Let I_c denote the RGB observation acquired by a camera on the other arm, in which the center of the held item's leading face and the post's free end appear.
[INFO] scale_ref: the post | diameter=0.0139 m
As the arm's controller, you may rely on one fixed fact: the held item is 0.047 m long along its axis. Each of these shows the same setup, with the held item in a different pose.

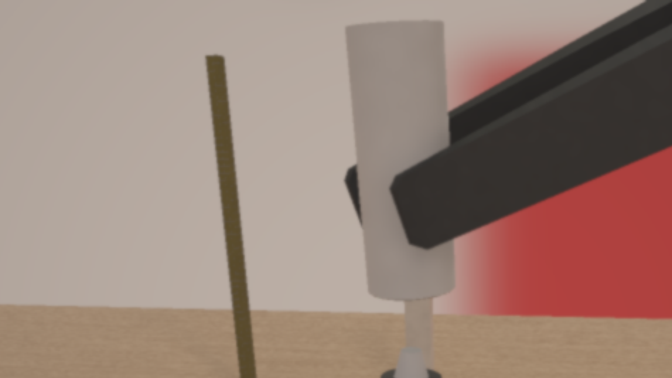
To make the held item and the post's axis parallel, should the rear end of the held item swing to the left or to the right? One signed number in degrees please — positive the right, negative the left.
4

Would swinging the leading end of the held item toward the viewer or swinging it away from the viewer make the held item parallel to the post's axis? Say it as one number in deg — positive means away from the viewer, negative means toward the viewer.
-3

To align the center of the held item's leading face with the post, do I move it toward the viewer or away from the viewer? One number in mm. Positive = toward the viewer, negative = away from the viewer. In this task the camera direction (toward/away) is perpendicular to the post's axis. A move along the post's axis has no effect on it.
0.1
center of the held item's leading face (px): (412, 288)
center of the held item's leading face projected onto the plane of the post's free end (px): (411, 349)

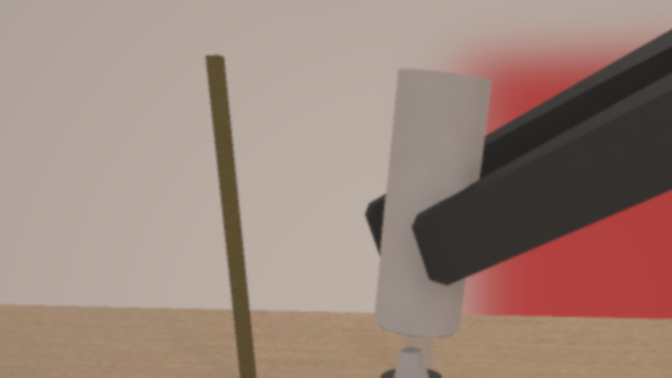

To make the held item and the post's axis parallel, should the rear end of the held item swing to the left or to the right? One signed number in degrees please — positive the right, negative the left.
-6

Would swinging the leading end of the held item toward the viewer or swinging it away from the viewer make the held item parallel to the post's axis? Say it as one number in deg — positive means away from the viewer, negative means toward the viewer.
0

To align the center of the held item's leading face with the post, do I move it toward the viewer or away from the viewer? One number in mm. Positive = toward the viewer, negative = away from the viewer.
1.4
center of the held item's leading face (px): (416, 325)
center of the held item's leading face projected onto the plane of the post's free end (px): (416, 348)

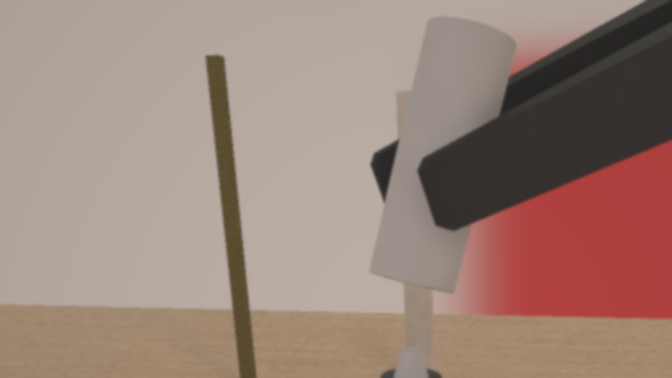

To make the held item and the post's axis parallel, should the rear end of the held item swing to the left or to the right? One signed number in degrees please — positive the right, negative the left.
-13

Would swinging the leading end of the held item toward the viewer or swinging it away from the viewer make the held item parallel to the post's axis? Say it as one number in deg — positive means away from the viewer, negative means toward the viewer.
9

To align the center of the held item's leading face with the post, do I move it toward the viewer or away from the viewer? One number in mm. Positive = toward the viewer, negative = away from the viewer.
0.0
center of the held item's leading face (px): (411, 282)
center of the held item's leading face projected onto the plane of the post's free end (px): (411, 350)

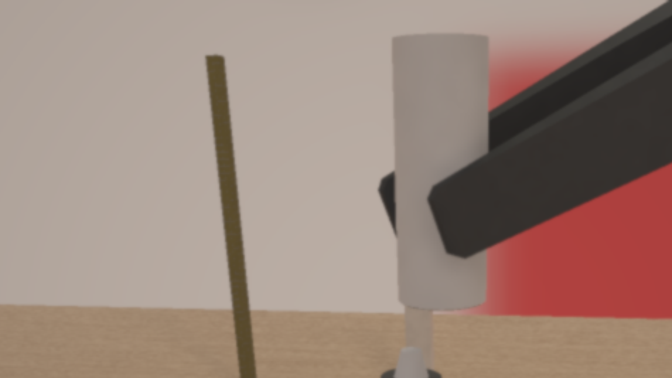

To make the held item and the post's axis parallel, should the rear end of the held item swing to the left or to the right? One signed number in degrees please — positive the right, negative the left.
1

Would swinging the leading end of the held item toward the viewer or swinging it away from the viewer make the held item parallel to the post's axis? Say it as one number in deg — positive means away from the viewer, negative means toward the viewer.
0

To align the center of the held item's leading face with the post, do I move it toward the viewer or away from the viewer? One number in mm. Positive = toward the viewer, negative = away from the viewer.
-0.7
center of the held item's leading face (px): (442, 300)
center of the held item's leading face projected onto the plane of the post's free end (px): (441, 351)

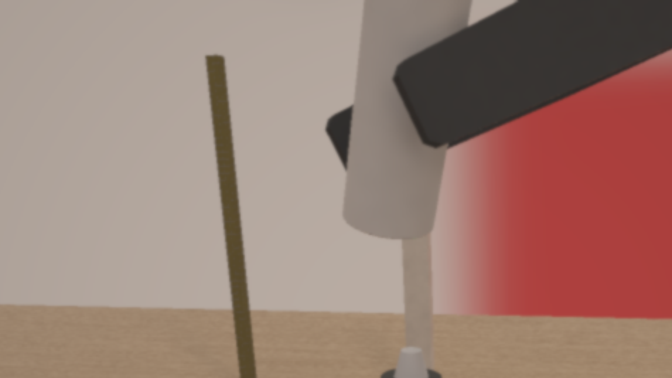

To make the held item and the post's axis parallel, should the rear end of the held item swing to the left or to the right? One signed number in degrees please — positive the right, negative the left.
-8

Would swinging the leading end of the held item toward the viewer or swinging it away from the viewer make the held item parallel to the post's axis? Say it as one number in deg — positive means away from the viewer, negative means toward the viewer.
-14

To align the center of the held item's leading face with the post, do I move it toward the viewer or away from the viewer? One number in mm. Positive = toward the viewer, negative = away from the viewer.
-2.2
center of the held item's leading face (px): (388, 221)
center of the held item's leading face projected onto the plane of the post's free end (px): (389, 353)

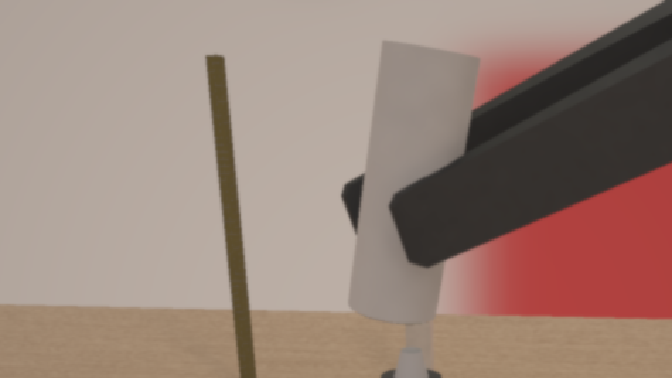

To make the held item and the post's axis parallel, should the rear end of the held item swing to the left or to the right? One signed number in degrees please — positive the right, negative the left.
-9

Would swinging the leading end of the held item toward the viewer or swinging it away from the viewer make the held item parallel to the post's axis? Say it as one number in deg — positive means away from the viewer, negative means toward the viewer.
-3

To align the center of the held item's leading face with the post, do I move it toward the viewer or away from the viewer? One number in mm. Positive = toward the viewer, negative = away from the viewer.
-2.3
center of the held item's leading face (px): (391, 310)
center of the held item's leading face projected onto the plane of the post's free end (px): (392, 353)

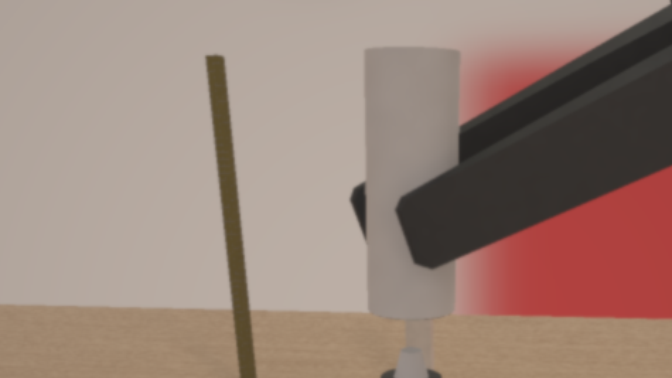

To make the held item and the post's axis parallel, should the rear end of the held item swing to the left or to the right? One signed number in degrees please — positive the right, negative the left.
0

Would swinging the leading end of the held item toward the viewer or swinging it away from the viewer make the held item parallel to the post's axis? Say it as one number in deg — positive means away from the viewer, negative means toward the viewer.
0

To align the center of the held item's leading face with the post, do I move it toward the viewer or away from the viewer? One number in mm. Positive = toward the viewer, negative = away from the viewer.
0.0
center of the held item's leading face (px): (411, 309)
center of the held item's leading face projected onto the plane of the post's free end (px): (411, 350)
